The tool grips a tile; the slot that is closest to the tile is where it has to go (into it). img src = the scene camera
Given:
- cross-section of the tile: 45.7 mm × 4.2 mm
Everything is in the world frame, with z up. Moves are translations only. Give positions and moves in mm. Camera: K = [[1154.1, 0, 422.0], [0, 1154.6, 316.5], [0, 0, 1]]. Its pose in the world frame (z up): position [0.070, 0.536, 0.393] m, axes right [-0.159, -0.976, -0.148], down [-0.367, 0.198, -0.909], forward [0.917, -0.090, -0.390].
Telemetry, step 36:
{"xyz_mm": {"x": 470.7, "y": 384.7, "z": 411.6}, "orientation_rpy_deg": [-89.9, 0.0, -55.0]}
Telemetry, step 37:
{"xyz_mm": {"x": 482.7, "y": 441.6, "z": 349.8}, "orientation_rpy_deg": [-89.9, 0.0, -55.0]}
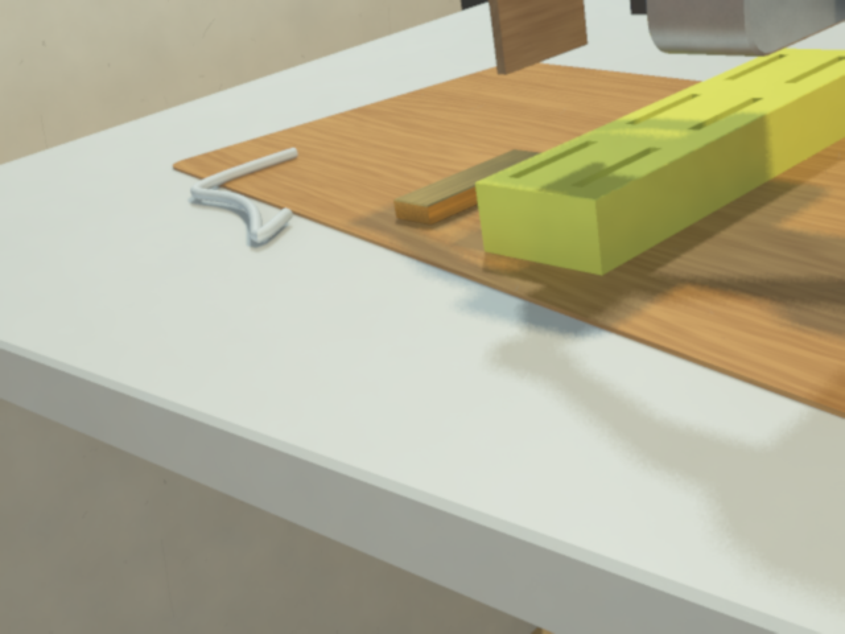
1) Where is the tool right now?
{"x": 482.7, "y": 441.6, "z": 349.8}
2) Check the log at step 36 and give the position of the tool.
{"x": 470.7, "y": 384.7, "z": 411.6}
